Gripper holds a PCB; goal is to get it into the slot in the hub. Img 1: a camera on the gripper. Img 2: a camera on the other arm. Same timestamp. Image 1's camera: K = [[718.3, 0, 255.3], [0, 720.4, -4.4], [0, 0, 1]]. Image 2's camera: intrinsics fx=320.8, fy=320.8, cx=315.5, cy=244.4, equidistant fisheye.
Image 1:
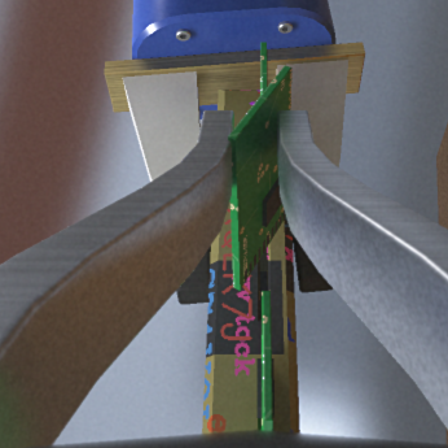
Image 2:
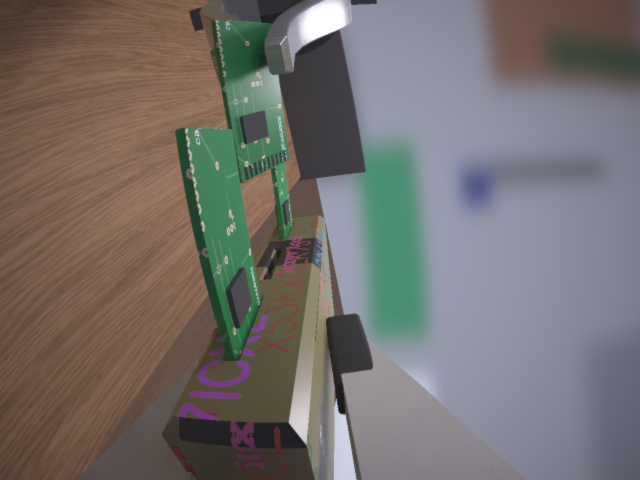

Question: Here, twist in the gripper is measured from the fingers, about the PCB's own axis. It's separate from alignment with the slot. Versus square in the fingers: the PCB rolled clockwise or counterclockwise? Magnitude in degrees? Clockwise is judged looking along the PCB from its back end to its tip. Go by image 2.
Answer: 28 degrees clockwise
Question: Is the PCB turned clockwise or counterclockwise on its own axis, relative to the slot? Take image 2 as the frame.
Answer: clockwise
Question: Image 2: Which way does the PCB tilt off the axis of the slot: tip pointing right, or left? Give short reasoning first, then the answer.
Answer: Tip at (266, 170)
30 mm back along its center line: (250, 68)
If it were straight, that would be at (253, 71)
The difference has a component of 3.5 px left
At about 3.57 px/mm, that's 3.5 / 3.57 = 1.0 mm
Its back end leans asin(1.0 / 30) = 2° that way, so its tip points right
=> right
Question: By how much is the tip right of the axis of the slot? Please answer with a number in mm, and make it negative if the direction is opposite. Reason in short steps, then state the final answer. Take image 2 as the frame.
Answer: Tip at (266, 170), slot at (272, 261)
Gap along the axis ≈ 26.0 mm
Pushed straight in, it lands at (278, 253)
Its miss has a component of 7.3 px right
Scale that way ≈ 3.29 px/mm
Offset = 7.3 / 3.29 = 2.2 mm
=> 2.2
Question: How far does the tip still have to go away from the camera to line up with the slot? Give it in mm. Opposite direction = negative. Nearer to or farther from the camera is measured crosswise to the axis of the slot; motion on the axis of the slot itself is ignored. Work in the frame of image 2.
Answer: -6.7
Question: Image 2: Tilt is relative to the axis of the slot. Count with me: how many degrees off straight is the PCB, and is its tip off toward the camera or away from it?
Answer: 10 degrees, away from the camera.
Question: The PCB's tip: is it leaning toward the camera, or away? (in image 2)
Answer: away
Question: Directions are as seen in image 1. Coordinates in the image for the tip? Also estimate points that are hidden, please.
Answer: (262, 249)
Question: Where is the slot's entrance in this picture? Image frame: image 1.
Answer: (264, 272)
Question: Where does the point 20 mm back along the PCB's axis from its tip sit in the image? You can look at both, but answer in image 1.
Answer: (261, 187)
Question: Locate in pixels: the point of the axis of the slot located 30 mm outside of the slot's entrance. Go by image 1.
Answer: (265, 211)
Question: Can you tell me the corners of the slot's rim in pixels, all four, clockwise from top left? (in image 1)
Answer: (260, 230), (267, 230), (268, 318), (260, 318)
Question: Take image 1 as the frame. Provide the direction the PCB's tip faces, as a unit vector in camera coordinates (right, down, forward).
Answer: [0.01, 0.83, 0.55]
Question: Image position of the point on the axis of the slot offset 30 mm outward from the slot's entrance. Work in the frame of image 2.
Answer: (256, 159)
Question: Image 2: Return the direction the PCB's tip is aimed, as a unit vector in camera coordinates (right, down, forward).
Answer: [0.11, 0.87, 0.49]
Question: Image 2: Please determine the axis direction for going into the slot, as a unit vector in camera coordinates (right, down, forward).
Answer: [0.11, 0.94, 0.32]
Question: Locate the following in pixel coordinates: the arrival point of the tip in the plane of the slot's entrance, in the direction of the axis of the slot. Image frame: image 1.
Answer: (261, 299)
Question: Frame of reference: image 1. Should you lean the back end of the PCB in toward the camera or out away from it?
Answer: toward
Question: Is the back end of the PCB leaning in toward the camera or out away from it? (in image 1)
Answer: away
